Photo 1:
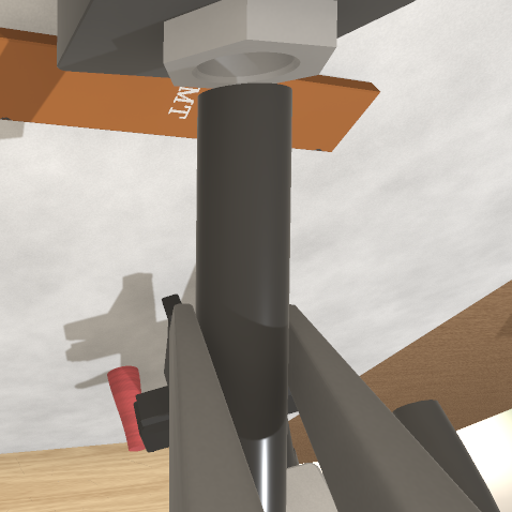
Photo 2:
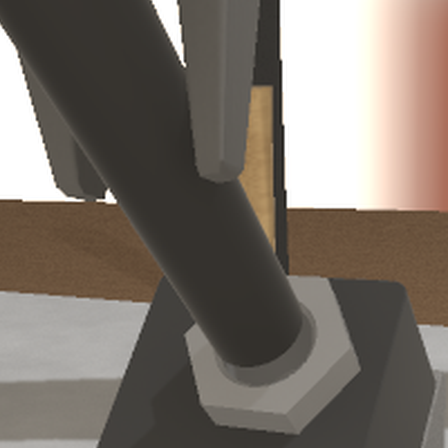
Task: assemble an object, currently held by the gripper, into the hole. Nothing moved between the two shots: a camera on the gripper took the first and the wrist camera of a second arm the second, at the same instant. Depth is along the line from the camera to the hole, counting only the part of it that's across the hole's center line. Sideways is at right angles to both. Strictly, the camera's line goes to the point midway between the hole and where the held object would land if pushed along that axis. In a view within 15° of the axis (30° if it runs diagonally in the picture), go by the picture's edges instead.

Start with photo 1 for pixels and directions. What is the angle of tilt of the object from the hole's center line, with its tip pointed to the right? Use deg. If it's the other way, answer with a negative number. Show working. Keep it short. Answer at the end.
Tip at [243, 95]
50 mm back along its center line: [240, 326]
If it were straight, that would be at [240, 326]
The difference has a component of 0.0 px to the right
At about 4.9 px/mm, that's 0.0 / 4.9 = 0.0 mm
Its tail end leans asin(0.0 / 50) = 0° that way
Answer: 0

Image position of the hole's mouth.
[244, 69]

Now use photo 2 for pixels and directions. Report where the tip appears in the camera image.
[256, 325]

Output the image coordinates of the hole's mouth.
[264, 340]

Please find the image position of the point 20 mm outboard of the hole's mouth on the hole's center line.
[231, 282]

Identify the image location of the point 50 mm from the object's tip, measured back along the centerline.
[155, 149]

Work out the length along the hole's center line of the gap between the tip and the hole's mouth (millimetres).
5.5 mm

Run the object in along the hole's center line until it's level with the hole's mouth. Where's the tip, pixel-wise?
[264, 340]

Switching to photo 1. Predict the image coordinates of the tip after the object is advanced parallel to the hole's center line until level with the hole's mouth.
[243, 69]
